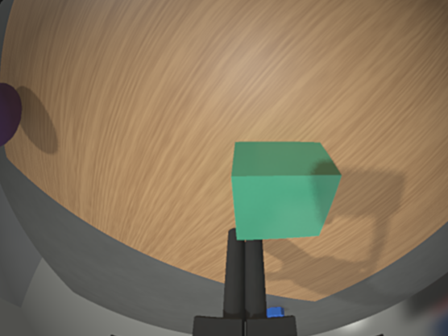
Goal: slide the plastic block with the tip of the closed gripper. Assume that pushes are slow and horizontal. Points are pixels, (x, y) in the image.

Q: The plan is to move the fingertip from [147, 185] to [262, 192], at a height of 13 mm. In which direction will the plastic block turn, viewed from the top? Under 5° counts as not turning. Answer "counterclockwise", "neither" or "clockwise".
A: neither
